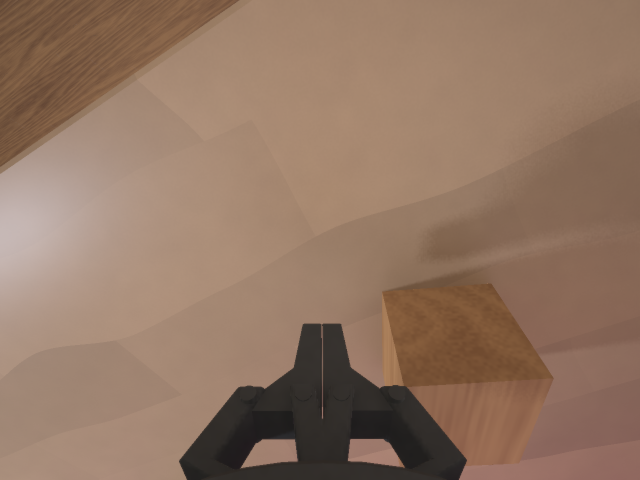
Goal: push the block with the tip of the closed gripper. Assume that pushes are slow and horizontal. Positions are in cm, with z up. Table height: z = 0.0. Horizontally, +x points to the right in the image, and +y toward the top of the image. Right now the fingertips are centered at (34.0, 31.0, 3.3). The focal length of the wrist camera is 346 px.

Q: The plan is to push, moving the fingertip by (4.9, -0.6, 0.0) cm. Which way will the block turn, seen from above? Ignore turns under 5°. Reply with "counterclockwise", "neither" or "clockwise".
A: clockwise

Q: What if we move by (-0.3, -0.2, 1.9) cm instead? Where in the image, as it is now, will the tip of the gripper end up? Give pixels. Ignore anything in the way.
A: (312, 389)
